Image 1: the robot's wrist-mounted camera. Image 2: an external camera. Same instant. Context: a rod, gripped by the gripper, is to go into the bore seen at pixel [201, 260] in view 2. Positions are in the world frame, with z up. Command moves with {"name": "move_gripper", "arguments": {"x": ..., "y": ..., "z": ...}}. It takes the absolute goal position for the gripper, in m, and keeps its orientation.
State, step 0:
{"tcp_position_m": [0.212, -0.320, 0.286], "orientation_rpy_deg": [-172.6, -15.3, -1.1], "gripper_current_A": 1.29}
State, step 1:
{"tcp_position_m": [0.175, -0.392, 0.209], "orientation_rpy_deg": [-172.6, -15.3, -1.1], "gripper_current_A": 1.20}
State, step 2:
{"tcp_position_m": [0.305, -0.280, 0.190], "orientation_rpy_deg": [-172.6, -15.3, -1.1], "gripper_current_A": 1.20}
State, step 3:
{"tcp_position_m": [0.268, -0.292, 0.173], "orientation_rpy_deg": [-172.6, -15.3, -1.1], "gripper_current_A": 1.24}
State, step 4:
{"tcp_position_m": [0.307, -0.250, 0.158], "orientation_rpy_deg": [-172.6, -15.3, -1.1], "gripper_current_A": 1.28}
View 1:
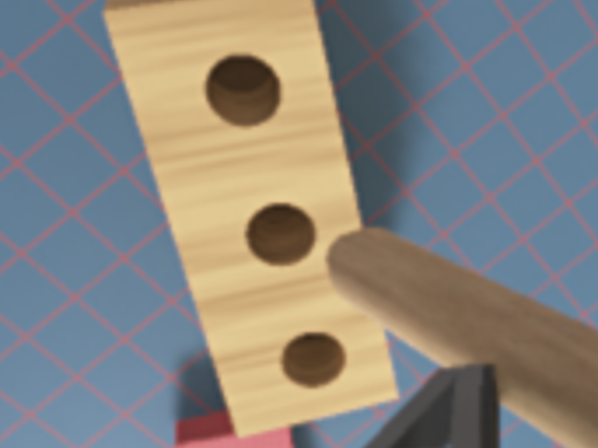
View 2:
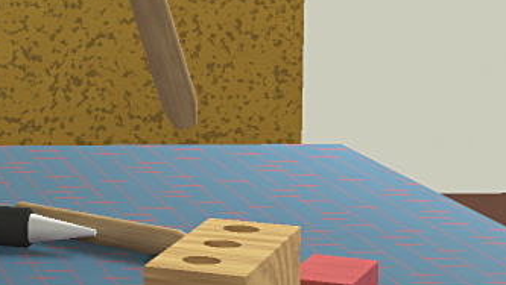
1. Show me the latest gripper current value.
1.28 A
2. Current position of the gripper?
[0.307, -0.250, 0.158]
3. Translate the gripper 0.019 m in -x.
{"name": "move_gripper", "arguments": {"x": 0.288, "y": -0.250, "z": 0.158}}
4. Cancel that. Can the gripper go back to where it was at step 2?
{"name": "move_gripper", "arguments": {"x": 0.305, "y": -0.280, "z": 0.190}}
